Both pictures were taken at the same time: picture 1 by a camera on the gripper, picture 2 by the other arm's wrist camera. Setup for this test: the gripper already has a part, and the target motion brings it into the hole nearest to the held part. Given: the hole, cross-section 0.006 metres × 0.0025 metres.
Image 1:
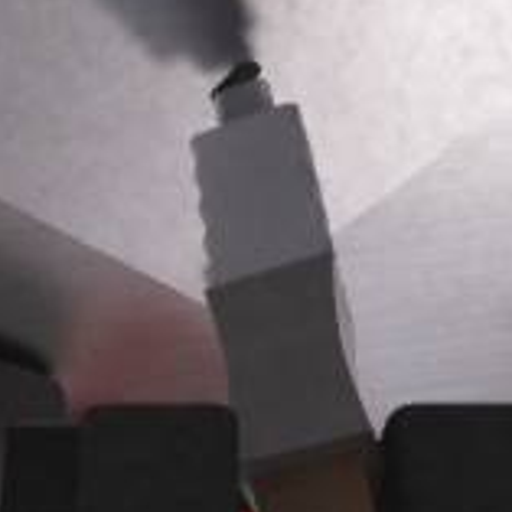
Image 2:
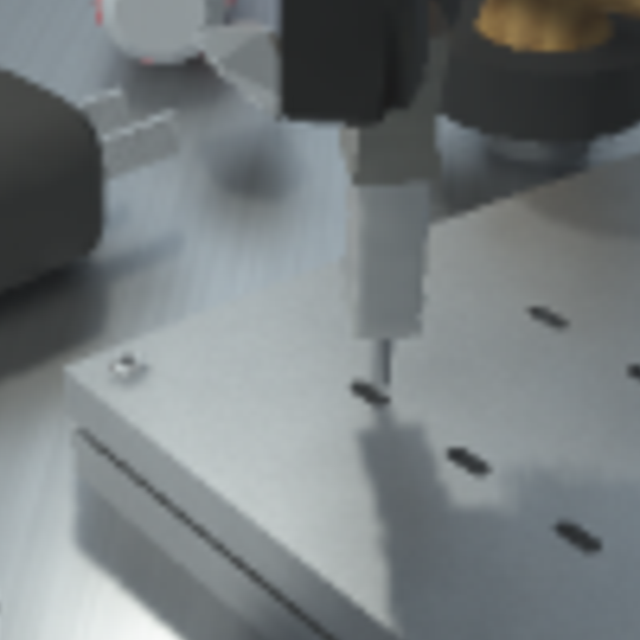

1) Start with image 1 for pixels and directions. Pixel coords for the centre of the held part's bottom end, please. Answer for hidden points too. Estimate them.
(241, 93)
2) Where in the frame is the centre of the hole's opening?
(235, 83)
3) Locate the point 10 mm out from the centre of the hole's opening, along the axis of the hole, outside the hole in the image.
(244, 158)
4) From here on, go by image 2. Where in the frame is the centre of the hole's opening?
(368, 393)
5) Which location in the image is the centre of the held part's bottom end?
(378, 375)
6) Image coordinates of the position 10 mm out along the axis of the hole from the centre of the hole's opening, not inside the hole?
(369, 314)
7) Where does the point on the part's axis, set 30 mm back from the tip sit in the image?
(391, 127)
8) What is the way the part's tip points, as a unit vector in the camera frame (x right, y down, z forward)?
[-0.10, 0.71, 0.69]
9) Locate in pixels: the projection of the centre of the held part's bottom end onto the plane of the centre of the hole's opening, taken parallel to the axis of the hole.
(378, 396)
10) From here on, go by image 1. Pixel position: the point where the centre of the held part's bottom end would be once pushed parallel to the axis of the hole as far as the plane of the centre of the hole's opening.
(239, 74)
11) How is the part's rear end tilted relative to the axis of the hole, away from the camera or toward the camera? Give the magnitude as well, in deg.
Toward, 2.0°
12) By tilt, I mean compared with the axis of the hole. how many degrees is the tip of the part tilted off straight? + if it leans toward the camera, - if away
-2.0°
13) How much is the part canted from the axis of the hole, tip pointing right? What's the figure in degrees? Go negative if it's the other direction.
-1.9
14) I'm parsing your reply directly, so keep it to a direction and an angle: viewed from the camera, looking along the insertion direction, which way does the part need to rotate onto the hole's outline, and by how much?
counterclockwise 29.6°
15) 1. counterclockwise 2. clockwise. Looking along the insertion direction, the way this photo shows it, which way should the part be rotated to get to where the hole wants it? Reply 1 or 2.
1
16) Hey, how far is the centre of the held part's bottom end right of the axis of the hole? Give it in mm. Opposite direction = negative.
0
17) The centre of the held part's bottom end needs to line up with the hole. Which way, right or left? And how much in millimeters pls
0 mm
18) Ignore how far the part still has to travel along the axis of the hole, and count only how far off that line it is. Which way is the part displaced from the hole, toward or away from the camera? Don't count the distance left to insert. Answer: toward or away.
toward
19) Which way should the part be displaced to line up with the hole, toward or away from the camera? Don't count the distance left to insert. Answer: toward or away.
away
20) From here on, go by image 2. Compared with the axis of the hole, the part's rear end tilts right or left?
Right
